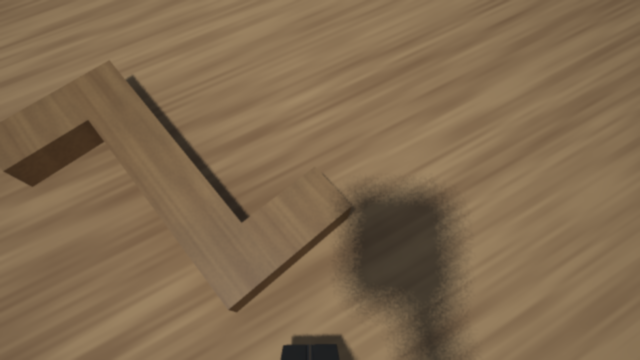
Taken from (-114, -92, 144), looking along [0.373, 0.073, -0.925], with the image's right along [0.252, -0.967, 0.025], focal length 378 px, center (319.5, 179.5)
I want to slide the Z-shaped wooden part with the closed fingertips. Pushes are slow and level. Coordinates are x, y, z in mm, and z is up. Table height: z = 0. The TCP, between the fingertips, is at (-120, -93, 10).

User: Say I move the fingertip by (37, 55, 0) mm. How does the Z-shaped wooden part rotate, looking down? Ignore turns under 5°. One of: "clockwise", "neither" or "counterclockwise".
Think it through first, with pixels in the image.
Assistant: The push goes from (309, 358) to (191, 208).
In the image, it goes mostly up.
The center of mass is at (168, 177).
The push's line passes through the center of mass.
Pushing up, through the center of mass, slides it with almost no turn.
Answer: neither
